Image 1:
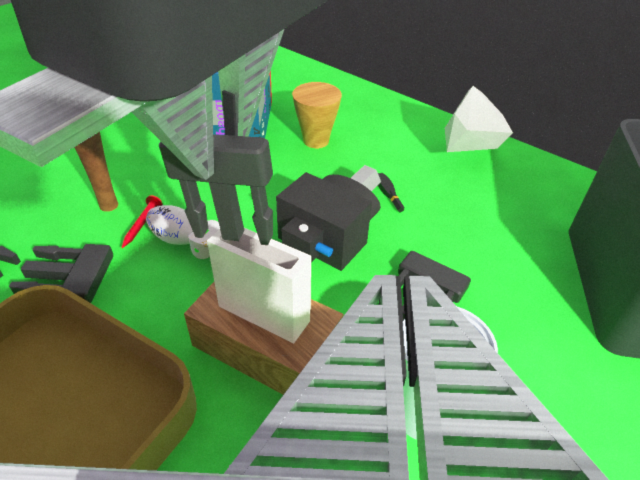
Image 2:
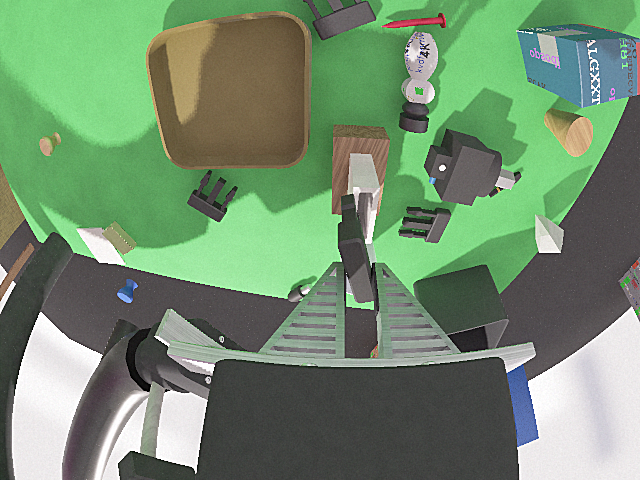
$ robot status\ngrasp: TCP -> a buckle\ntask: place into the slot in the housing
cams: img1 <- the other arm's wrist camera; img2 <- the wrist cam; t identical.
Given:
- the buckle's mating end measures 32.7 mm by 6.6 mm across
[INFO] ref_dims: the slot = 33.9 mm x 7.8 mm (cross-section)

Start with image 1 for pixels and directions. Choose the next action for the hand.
Swing the buckle's tail end 4.2° right and 3.7° to the near side, pivoting on its leading end. Roll it 16.6° clockwise, as seen from its tail end. Move the buckle 8.9 mm right and 1.1 mm to the far side. Then guide it straight in.

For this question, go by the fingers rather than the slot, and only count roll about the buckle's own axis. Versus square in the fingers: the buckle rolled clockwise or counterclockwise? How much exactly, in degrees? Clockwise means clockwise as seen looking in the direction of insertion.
Counterclockwise, 16.6°
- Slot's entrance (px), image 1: [258, 248]
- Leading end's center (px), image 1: [233, 235]
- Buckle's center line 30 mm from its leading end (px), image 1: [219, 169]
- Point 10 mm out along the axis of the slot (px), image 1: [256, 229]
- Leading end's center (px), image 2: [353, 219]
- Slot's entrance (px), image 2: [363, 217]
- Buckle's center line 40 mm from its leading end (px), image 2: [358, 273]
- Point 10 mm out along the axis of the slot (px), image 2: [364, 229]
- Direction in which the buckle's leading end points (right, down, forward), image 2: [0.05, -0.63, 0.78]
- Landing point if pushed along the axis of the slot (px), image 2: [352, 208]
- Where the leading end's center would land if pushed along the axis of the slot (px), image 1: [236, 252]
